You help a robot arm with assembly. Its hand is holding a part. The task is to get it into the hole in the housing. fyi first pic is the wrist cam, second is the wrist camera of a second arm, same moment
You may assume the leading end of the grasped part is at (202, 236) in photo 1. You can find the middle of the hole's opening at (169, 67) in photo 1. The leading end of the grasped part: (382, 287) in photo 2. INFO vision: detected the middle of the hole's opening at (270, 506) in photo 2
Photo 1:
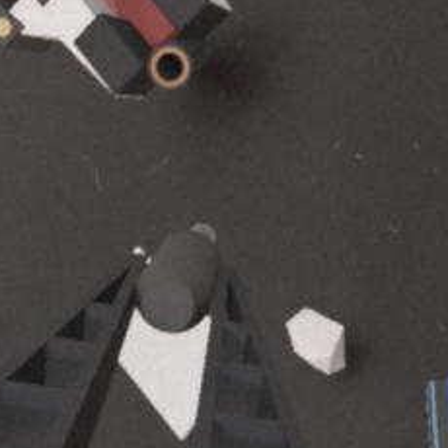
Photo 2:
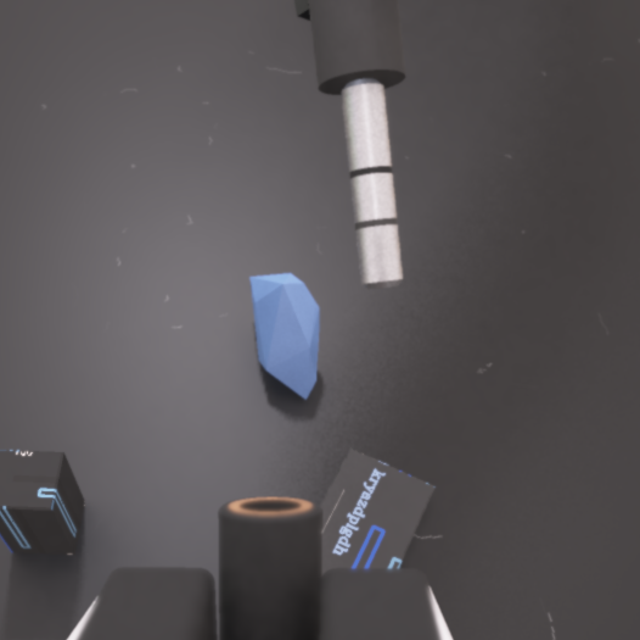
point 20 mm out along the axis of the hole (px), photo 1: (156, 77)
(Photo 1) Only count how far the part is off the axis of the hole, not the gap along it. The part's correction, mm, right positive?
-11.9 mm
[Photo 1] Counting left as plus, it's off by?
-11.9 mm
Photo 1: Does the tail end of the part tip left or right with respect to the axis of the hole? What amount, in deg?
right, 2°
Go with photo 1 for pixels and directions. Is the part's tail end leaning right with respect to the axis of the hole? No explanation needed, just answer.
yes
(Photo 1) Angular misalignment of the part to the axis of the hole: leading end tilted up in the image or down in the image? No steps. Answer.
down
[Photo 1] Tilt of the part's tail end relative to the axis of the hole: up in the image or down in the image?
up
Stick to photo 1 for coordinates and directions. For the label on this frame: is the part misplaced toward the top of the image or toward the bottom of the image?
Bottom
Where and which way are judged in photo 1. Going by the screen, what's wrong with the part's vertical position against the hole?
It's low
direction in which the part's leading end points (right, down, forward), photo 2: [0.12, 0.98, 0.13]
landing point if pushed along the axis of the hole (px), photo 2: (381, 462)
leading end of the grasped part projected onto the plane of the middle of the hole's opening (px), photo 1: (214, 206)
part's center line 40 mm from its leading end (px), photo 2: (354, 11)
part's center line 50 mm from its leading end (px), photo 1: (178, 284)
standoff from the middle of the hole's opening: 26.9 mm
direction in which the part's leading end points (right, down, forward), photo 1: [0.13, -0.27, 0.95]
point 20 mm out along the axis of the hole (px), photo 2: (270, 326)
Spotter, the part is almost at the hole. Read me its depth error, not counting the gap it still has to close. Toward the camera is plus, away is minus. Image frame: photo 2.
-33.5 mm
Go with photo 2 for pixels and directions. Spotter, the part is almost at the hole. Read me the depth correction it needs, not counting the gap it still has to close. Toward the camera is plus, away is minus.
+33.5 mm
